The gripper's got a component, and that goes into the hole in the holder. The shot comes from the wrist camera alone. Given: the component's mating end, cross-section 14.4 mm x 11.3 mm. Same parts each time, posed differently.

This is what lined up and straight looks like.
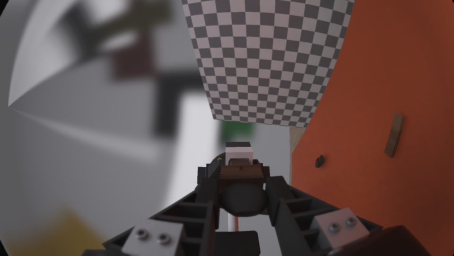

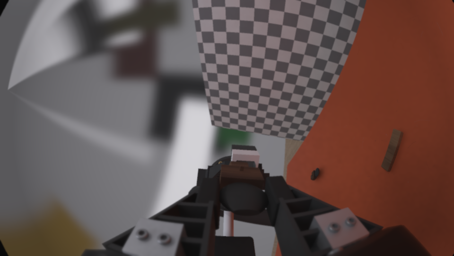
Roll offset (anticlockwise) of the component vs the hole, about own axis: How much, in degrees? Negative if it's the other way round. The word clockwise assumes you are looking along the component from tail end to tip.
-3

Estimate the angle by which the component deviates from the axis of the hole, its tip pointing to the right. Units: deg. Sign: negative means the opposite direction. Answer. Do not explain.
-1

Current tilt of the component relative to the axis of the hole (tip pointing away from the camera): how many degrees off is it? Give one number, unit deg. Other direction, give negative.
0
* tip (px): [238, 166]

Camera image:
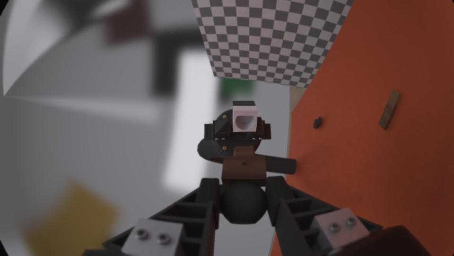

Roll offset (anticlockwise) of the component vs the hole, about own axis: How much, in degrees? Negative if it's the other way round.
3

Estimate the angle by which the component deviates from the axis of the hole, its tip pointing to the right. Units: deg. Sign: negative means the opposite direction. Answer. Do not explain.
6

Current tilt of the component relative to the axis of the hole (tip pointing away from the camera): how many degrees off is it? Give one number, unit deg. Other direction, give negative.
-9
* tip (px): [244, 150]

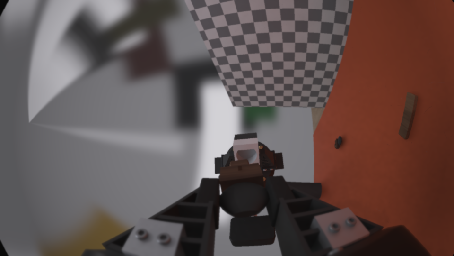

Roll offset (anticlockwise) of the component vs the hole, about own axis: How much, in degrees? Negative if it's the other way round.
0

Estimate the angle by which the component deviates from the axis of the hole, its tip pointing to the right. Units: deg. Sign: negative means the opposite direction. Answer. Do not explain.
-6

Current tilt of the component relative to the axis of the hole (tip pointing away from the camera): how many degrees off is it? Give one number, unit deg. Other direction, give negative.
6
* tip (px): [239, 164]

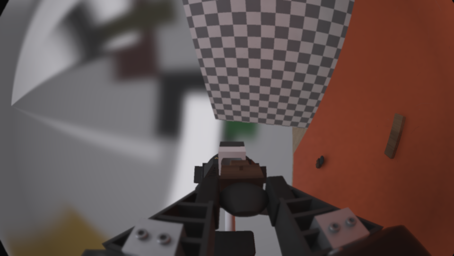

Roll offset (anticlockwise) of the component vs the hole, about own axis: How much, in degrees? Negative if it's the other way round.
0

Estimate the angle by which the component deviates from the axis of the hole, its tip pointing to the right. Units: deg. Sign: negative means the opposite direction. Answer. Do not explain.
-1

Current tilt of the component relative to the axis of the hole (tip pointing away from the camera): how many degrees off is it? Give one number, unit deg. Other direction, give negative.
0
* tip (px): [239, 164]

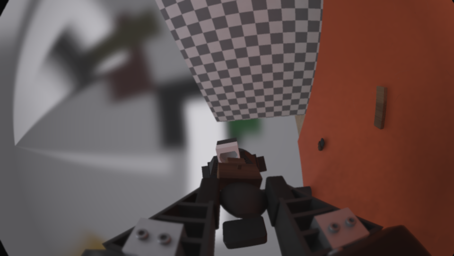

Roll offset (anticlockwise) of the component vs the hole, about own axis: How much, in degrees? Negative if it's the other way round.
-18

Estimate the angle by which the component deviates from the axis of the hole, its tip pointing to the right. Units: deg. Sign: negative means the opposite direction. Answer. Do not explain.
-5

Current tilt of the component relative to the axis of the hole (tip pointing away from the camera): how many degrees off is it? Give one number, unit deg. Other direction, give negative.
-4
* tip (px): [234, 162]

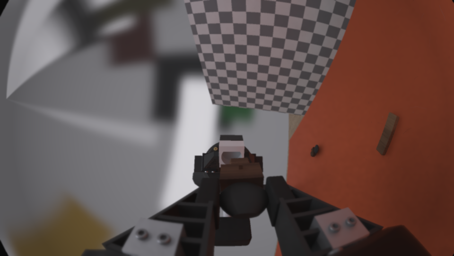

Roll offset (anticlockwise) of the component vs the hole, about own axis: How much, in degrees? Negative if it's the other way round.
3

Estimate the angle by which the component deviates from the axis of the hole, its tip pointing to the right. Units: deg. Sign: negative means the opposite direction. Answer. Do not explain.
0

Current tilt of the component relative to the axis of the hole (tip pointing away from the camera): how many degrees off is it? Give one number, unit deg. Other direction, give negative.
2
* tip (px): [239, 162]

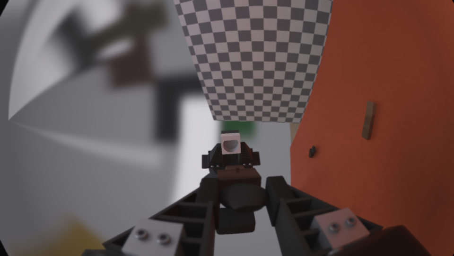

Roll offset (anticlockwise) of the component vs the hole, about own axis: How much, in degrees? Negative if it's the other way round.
-3

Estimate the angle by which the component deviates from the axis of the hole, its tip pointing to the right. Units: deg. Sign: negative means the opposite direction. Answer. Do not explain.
-5

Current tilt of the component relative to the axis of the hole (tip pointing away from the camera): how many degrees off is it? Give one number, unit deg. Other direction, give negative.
8
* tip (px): [234, 170]
